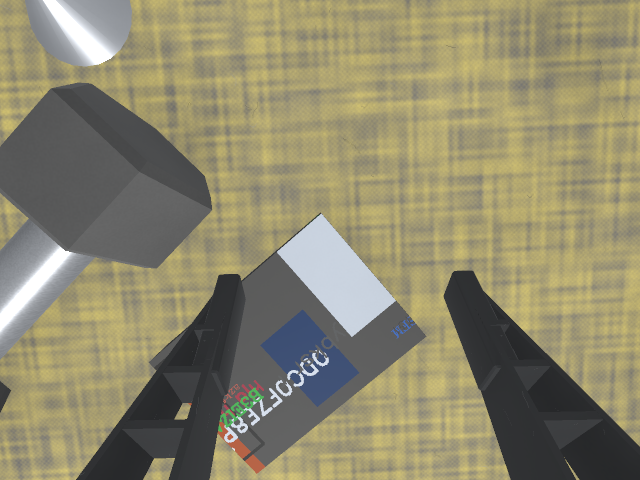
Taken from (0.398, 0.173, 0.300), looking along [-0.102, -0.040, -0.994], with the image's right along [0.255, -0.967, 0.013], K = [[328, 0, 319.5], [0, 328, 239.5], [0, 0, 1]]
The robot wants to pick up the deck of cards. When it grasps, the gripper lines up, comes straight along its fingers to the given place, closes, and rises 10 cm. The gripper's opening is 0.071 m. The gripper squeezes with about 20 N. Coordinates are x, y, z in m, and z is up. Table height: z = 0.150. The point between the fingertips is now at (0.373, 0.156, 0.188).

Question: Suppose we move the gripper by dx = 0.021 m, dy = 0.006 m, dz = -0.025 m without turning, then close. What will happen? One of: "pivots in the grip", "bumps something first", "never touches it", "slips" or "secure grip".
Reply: slips

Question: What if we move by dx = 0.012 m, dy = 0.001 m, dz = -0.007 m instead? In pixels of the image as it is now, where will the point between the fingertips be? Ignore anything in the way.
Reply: (349, 247)
